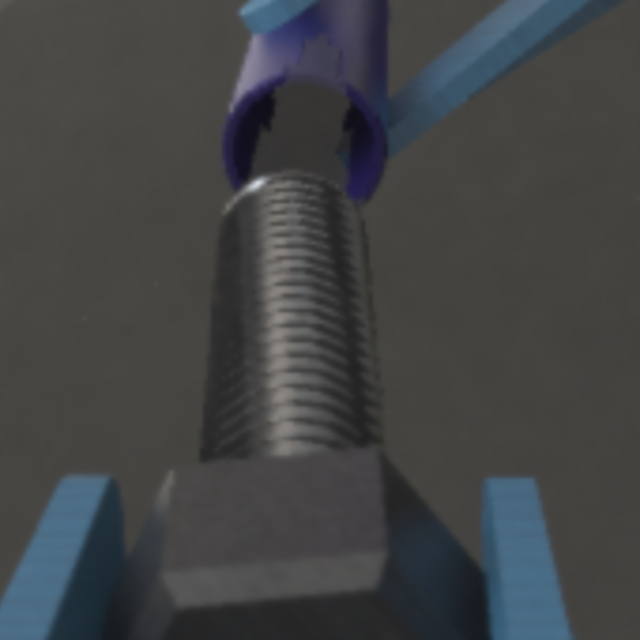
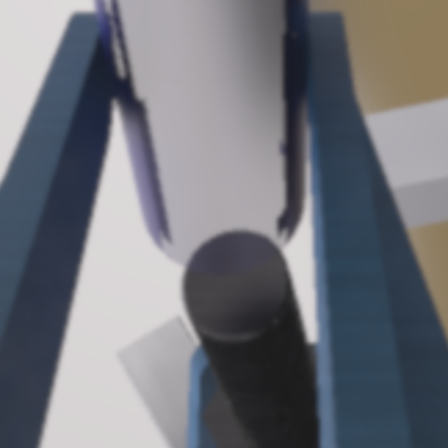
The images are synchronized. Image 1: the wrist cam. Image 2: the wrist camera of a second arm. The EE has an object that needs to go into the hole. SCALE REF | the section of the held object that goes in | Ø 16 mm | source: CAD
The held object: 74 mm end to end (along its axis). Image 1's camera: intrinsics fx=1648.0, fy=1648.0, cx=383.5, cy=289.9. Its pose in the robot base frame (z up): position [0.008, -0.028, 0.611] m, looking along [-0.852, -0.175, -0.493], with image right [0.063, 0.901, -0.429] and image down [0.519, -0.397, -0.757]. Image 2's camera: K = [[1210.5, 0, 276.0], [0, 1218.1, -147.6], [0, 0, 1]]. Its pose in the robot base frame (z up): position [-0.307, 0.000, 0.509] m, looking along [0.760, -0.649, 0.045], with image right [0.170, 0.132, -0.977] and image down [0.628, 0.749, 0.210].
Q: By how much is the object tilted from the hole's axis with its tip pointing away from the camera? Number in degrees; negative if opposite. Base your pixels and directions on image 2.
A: 1
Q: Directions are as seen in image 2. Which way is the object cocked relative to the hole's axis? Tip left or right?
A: Left
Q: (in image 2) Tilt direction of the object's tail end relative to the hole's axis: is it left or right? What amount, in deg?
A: 6 deg right
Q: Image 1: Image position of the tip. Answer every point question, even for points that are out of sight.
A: (292, 236)
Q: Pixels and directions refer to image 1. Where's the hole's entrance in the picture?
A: (304, 152)
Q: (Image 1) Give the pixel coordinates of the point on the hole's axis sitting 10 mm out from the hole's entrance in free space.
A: (299, 179)
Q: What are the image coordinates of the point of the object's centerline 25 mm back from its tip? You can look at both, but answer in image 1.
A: (293, 355)
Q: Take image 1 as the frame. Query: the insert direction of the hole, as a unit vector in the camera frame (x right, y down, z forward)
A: [0.01, -0.39, 0.92]
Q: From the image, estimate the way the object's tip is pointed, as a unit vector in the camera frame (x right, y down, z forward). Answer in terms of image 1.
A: [-0.05, -0.47, 0.88]
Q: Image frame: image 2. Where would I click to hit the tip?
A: (234, 282)
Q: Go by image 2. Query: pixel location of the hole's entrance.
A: (223, 194)
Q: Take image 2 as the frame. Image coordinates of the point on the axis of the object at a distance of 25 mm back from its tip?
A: (257, 345)
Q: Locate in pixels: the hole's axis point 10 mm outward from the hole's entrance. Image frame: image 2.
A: (227, 229)
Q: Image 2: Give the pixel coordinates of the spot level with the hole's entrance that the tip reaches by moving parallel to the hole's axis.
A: (226, 194)
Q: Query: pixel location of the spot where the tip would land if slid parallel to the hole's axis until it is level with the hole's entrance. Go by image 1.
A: (305, 154)
